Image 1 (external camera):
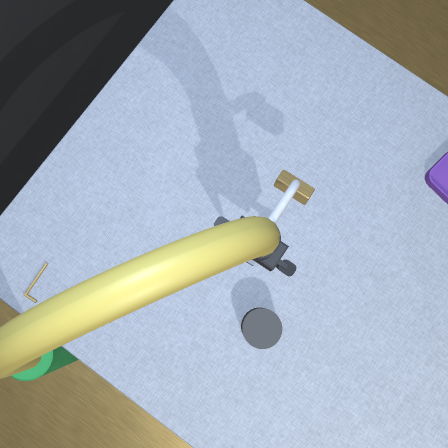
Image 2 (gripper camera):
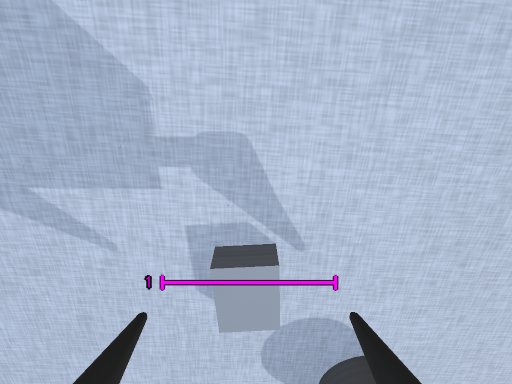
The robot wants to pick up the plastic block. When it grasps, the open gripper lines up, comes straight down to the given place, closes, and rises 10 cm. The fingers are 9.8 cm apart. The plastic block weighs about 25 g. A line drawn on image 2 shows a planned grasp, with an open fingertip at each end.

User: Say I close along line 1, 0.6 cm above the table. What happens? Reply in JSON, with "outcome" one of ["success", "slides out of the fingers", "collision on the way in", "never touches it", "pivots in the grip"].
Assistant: {"outcome": "success"}
